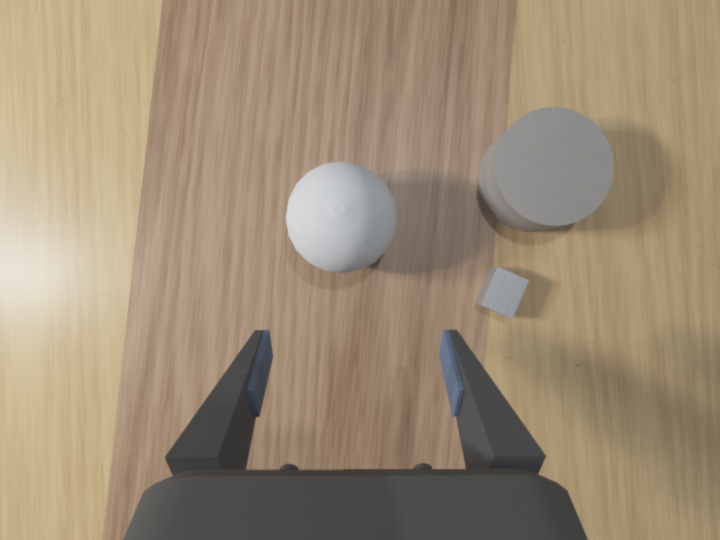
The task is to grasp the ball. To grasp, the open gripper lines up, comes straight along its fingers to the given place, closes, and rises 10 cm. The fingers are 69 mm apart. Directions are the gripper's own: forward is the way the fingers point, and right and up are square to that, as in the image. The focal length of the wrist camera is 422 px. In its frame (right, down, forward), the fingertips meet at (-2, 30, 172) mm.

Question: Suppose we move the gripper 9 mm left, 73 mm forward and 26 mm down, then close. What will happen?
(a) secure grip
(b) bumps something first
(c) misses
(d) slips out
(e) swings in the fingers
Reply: c
